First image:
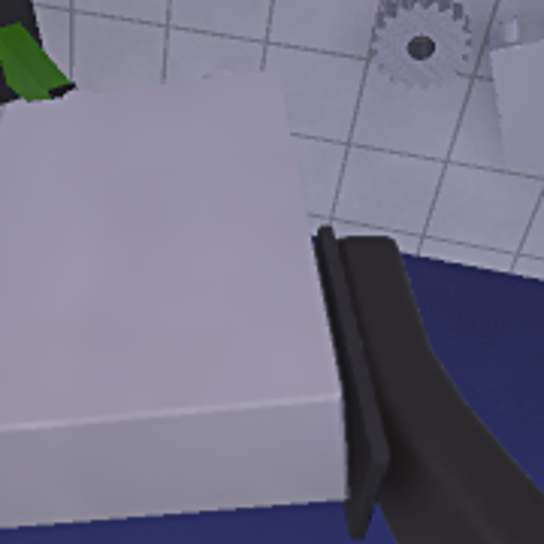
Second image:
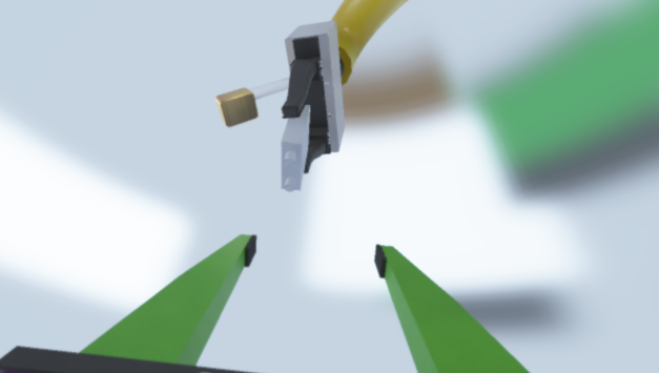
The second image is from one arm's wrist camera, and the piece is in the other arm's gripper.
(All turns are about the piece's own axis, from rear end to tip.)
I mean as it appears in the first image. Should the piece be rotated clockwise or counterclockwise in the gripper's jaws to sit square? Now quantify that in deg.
11° clockwise
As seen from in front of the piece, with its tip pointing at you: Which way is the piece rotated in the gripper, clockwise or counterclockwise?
Clockwise
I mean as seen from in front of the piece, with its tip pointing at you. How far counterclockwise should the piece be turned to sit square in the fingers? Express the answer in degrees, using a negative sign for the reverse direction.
11
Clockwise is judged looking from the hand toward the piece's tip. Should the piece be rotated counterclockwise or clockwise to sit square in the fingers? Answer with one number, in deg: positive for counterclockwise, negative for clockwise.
-11
